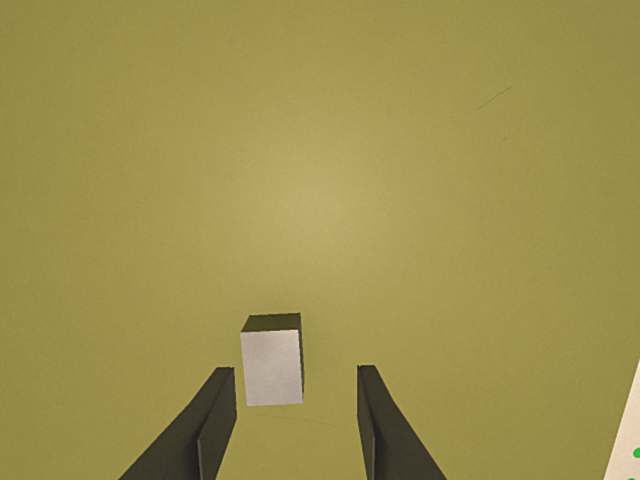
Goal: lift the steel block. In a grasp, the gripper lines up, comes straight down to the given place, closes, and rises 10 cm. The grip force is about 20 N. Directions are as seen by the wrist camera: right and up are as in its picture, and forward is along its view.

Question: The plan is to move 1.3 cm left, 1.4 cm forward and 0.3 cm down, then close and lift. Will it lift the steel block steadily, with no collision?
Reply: No.

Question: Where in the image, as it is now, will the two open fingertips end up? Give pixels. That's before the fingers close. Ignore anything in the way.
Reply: [210, 383] and [316, 382]
